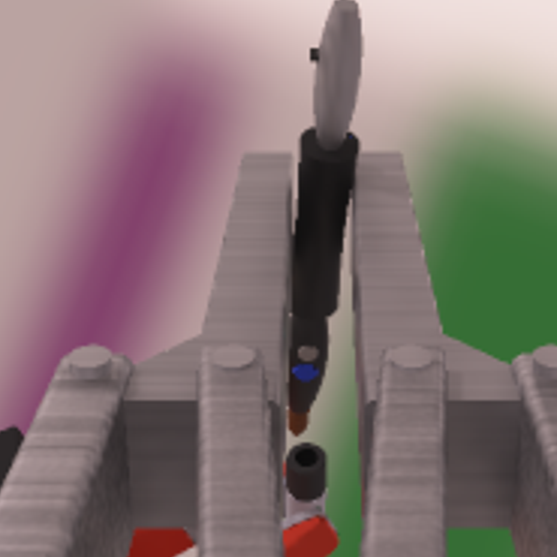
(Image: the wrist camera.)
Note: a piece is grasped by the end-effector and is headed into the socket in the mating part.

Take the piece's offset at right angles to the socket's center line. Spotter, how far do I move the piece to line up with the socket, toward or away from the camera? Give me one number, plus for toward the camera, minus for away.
-2.3 mm

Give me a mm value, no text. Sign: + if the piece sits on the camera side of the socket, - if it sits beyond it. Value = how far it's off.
2.3

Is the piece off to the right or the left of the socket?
It's off to the left.

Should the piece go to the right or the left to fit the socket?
It should go to the right.

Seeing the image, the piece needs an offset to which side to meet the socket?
The right

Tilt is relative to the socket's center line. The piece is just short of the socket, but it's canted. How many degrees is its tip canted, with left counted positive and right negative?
+4°

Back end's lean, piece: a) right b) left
a

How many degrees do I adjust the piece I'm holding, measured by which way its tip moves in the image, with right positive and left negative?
4°
